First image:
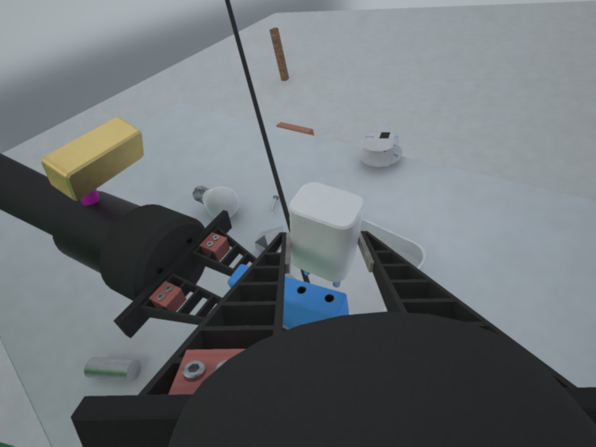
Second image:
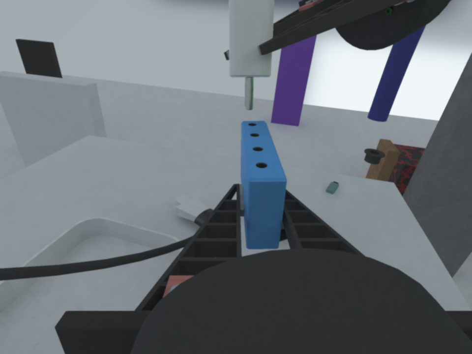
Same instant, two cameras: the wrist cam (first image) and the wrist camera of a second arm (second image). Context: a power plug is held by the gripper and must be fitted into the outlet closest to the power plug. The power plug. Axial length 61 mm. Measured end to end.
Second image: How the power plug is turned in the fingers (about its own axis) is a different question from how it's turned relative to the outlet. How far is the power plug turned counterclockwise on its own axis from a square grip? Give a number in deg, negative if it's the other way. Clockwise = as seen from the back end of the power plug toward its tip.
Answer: -28

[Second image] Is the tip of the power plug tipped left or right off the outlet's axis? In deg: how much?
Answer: 1 degree right

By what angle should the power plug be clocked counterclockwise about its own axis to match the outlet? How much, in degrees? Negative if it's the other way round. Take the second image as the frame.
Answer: +1

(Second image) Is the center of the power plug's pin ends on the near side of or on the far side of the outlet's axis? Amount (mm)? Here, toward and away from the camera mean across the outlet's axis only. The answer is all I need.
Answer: 4.4 mm to the far side

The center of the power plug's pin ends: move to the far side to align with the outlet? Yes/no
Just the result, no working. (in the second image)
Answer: no

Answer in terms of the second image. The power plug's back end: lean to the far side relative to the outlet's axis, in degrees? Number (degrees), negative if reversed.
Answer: +11

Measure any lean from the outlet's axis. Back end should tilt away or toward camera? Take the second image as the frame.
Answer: toward
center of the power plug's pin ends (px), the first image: x=321, y=278
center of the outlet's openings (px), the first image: x=315, y=293
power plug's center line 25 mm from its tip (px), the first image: x=323, y=251
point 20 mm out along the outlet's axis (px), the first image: x=310, y=272
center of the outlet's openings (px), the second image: x=253, y=129
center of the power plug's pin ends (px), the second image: x=248, y=108
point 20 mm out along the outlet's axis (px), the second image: x=254, y=98
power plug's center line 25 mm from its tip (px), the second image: x=249, y=66
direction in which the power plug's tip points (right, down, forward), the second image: [0.00, 0.94, 0.34]
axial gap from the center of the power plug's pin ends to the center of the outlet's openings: 12.7 mm
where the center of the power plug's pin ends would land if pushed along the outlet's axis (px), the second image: x=248, y=126
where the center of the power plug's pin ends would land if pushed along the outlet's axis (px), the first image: x=324, y=291

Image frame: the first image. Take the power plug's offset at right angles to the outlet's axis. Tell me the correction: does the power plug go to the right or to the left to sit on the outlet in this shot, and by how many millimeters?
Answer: To the left, 5.8 millimeters

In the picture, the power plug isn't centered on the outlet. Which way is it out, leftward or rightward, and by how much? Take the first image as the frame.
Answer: Rightward, 5.8 mm
